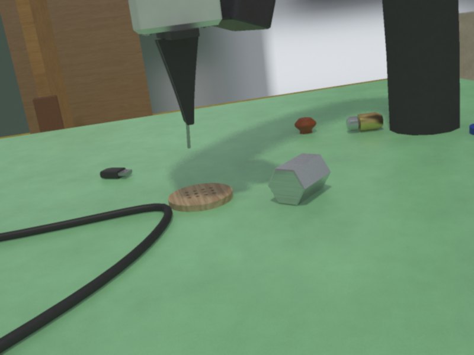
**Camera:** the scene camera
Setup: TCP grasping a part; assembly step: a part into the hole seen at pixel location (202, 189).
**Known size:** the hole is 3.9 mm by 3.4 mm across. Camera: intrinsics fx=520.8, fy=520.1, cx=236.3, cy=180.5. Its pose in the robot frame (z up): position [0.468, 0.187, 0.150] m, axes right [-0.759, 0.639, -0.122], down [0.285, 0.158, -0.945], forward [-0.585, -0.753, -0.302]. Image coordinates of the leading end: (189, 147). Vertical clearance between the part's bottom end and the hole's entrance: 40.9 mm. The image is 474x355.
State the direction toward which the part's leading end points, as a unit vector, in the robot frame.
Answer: [-0.07, -0.26, -0.96]
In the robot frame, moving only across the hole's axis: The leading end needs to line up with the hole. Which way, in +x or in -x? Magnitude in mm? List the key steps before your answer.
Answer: Move right ≈ 6.3 mm, along [-0.83, 0.55, 0.00]
Move away from the camera ≈ 5.9 mm, along [-0.55, -0.83, 0.00]
x: 6.3 × -0.83 + 5.9 × -0.55 = -8.5 mm
=> 8.5 mm -x
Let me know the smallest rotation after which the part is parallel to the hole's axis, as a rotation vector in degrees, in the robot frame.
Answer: [15, -4, 0]
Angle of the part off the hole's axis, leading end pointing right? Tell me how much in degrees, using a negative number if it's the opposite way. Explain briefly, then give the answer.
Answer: Leading end at (189, 147)
20 mm back along its center line: (187, 126)
If it were straight, that would be at (185, 125)
The difference has a component of 1.9 px right
At about 1.19 px/mm, that's 1.9 / 1.19 = 1.6 mm
Its upper end leans asin(1.6 / 20) = 5° that way, so its leading end points left
=> -5
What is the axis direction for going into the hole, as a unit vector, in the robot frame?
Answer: [0.00, 0.00, -1.00]
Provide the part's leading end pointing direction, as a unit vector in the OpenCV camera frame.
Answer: [0.01, 0.85, 0.53]
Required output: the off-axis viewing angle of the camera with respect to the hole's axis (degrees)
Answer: 72
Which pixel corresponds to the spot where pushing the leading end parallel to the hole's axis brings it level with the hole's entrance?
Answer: (196, 192)
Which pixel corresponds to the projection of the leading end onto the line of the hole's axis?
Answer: (196, 145)
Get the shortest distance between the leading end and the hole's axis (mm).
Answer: 8.6
